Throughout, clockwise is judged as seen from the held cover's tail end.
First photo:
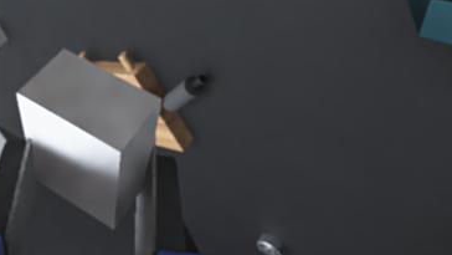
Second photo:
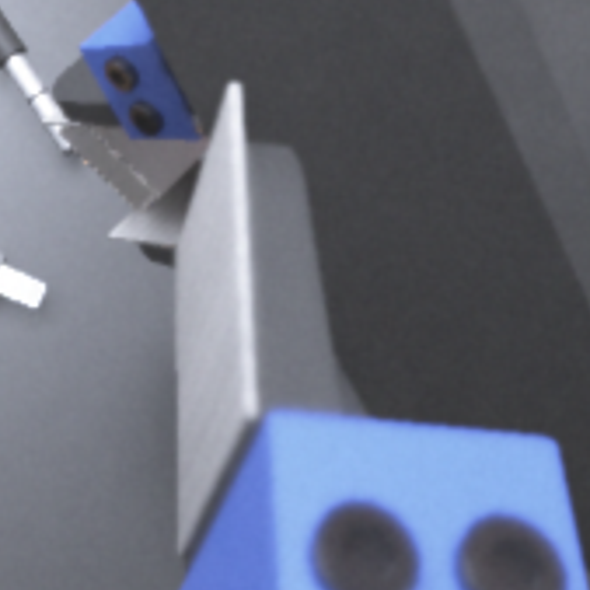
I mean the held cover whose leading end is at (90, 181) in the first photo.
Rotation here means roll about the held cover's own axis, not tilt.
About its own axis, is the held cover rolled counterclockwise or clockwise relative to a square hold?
clockwise
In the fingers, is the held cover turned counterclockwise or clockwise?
clockwise
